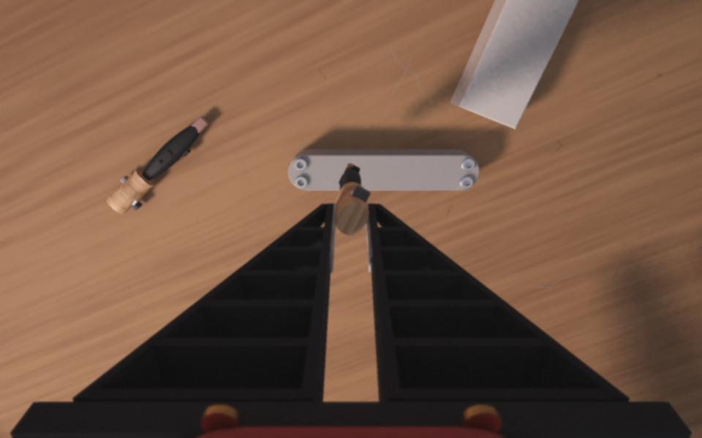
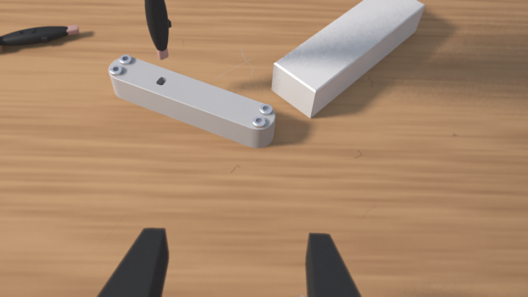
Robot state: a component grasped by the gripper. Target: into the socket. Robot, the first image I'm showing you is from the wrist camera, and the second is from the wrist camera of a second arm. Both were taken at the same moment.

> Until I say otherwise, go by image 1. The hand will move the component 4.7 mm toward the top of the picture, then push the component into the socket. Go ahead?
Not yet. That move goes the wrong way. Twist the component 27° counterclockwise, as seen from its rear end. Shift the component 4.7 mm toward the bottom of the picture. Then slide it straight in.

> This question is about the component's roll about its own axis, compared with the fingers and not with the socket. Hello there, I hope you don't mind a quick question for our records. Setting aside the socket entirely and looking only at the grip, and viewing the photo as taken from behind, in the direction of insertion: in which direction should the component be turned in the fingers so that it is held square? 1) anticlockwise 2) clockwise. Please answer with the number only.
1

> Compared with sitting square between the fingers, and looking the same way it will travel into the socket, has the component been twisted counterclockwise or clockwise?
clockwise

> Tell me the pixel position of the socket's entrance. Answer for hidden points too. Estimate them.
(350, 173)

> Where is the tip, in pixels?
(349, 168)

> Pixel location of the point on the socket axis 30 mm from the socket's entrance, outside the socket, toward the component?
(350, 192)

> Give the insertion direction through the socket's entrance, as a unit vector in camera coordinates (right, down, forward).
[0.00, -0.33, 0.95]

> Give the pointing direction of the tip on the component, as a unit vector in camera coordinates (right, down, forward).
[-0.01, -0.35, 0.94]

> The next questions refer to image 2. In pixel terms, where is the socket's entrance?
(161, 81)

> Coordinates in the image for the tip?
(163, 56)

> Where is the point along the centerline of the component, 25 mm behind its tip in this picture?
(156, 11)

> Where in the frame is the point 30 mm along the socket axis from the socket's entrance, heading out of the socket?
(152, 28)

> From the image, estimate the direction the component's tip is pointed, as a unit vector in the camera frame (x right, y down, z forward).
[-0.06, 0.57, 0.82]

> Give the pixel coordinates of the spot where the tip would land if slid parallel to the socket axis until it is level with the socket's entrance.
(166, 74)

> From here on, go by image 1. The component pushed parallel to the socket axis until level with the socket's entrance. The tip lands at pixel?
(349, 162)
